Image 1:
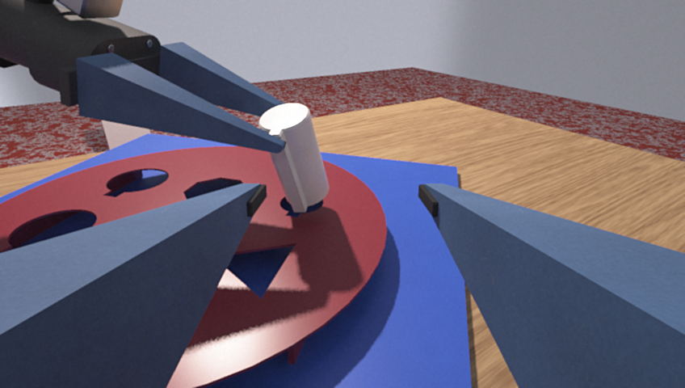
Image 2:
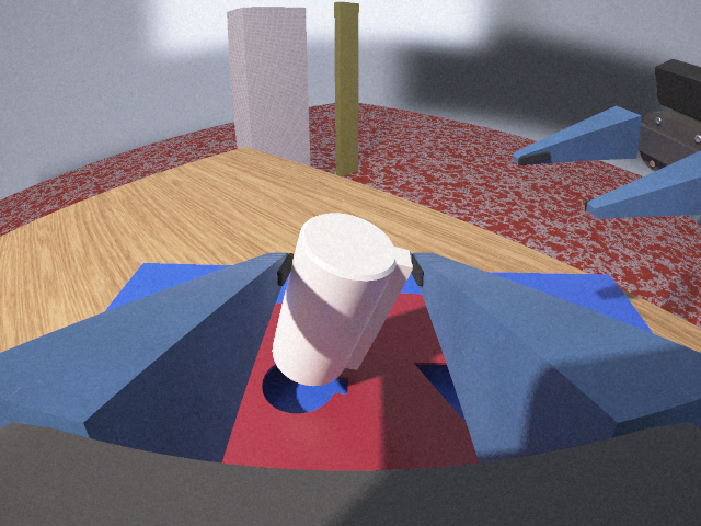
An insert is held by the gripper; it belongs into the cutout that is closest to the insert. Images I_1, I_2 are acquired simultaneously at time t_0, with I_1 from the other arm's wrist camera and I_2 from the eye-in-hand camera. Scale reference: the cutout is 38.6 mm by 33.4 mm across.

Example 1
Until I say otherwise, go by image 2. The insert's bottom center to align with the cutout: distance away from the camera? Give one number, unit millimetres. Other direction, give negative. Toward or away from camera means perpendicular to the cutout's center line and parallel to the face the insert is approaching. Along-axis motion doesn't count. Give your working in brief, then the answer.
Image 2: bottom at (309, 354), cutout at (298, 383)
Image 1: bottom at (307, 192), cutout at (301, 202)
Let g be the gap along the axis, d the offset away from image 2's camera, and s the offset to the right in image 2
s ≈ 6.2 mm
In image 2 it looks 11.7 mm out along the axis: 0.64 g + 0.77 d - 0.02 s = 11.7
In image 1 it looks 7.3 mm out along the axis: 0.88 g - 0.06 d - 0.47 s = 7.3
Solving: g = 12.0 mm, d = 5.4 mm
Final answer: -5.4

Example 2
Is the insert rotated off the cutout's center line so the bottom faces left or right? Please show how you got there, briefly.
Bottom at (309, 354)
50 mm back along its center line: (339, 273)
If it were straight, that would be at (299, 257)
The difference has a component of 36.0 px right
At about 2.87 px/mm, that's 36.0 / 2.87 = 12.5 mm
Its upper end leans asin(12.5 / 50) = 14° that way, so its bottom points left
Final answer: left

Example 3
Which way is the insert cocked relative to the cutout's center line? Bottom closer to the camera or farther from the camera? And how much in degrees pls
11 degrees farther

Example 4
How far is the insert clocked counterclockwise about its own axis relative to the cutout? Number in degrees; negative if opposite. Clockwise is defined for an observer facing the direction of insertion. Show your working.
Across its bottom, its midline runs from (269, 346) to (348, 362)
Matched to the cutout, that would run from (269, 344) to (348, 363)
So it's rolled about 3° counterclockwise
Final answer: 3
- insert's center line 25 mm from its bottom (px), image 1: (299, 165)
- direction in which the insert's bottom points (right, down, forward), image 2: [-0.28, 0.73, 0.63]
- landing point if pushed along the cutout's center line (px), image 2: (311, 372)
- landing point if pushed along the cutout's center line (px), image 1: (308, 206)

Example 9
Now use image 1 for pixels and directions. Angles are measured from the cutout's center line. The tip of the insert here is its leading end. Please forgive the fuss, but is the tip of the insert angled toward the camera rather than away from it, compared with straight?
No

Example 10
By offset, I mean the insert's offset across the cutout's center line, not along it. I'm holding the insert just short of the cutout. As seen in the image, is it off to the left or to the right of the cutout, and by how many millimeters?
To the right, 4.7 mm

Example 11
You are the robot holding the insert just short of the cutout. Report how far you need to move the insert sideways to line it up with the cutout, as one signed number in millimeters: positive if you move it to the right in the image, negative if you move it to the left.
-4.7 mm

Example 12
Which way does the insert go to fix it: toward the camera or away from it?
Away from the camera, 6.8 mm.

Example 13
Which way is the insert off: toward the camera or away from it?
Toward the camera, 6.8 mm.
